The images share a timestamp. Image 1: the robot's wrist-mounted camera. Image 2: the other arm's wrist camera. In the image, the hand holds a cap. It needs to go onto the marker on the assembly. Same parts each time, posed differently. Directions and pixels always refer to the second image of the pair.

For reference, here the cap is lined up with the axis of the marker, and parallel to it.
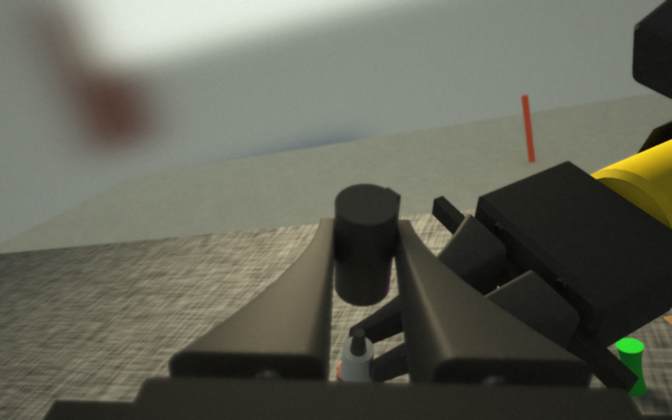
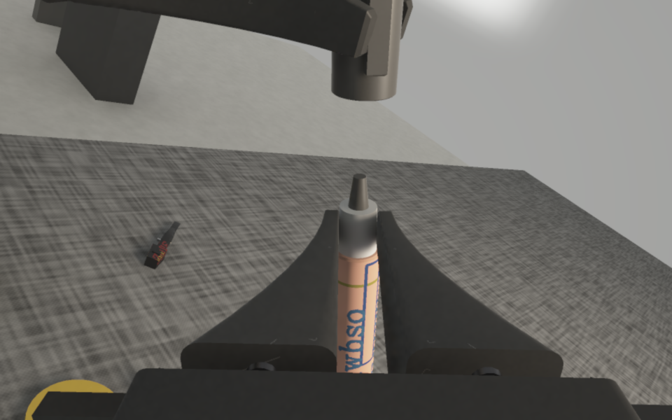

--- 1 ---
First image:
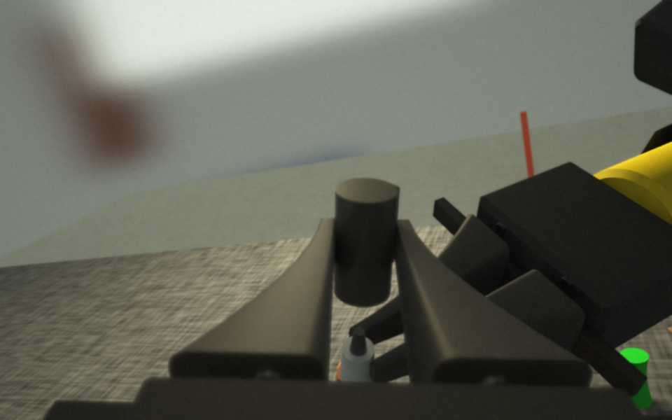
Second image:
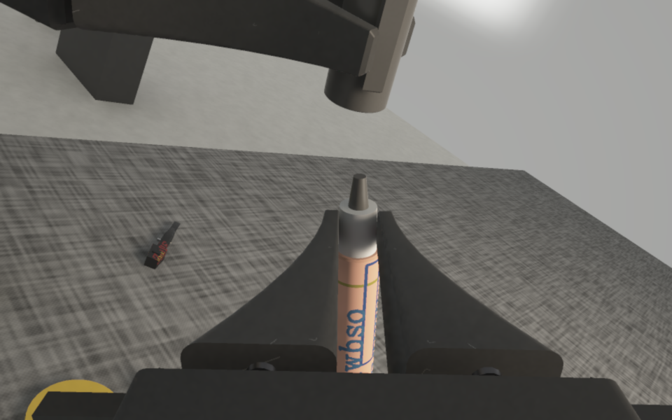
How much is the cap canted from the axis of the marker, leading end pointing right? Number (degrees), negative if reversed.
-11.7

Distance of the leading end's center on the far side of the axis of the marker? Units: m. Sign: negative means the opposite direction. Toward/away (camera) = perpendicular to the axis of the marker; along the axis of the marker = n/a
0.001
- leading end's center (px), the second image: [355, 98]
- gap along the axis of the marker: 0.022 m

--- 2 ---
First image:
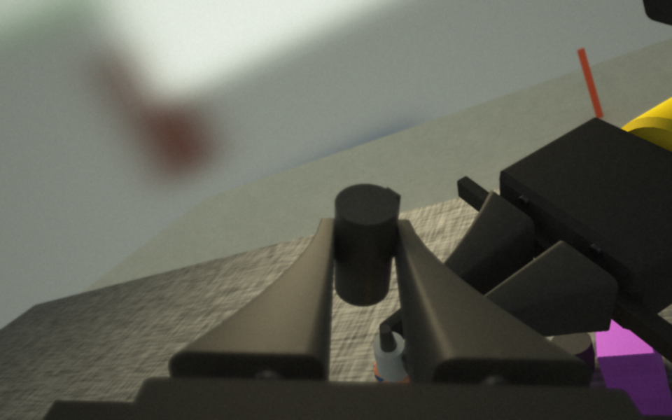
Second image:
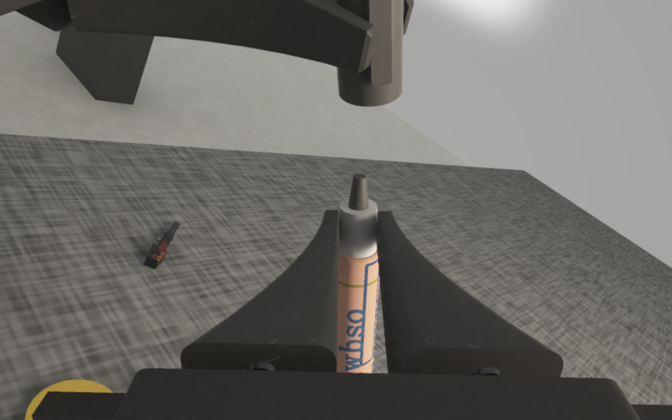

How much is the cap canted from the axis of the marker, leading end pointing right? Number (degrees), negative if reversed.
4.4

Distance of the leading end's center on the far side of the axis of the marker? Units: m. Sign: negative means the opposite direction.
0.003
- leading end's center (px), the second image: [370, 92]
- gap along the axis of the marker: 0.023 m

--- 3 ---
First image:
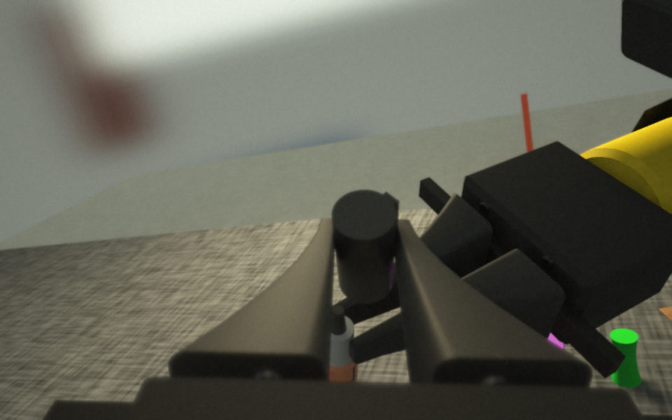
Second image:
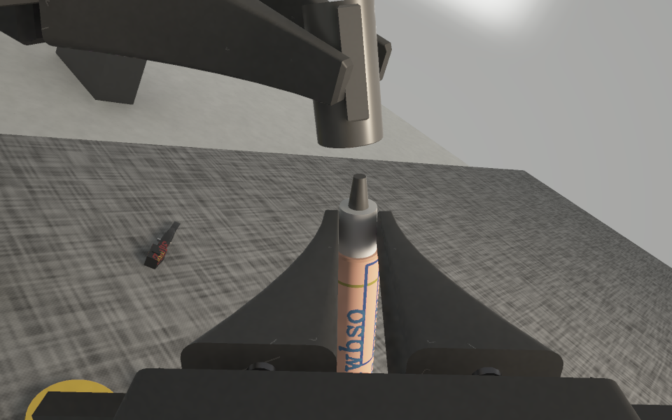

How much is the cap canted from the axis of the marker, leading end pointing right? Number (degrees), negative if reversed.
7.1

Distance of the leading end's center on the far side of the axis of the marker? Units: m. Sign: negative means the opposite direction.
-0.008
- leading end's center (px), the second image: [350, 140]
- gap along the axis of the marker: 0.014 m
